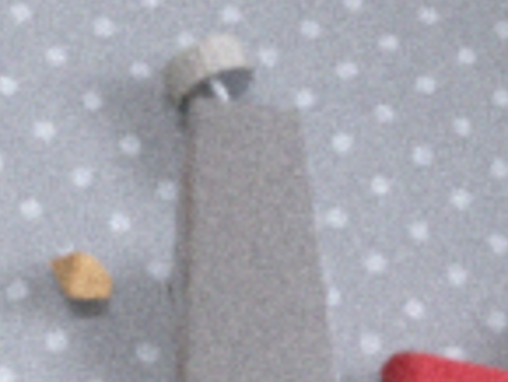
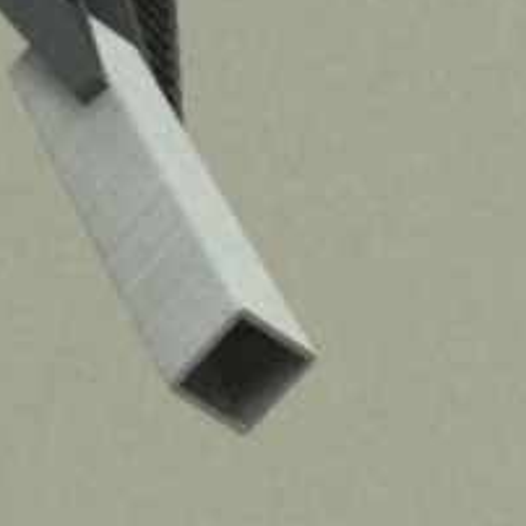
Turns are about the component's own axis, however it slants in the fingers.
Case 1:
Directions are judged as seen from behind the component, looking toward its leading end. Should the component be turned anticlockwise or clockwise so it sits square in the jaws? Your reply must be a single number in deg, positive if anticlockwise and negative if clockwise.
9
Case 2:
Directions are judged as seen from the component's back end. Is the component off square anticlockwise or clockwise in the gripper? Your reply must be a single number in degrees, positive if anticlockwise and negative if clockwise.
-9
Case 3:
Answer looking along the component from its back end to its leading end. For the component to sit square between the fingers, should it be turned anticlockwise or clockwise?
Anticlockwise
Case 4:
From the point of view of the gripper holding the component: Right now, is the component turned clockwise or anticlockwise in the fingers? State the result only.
Clockwise
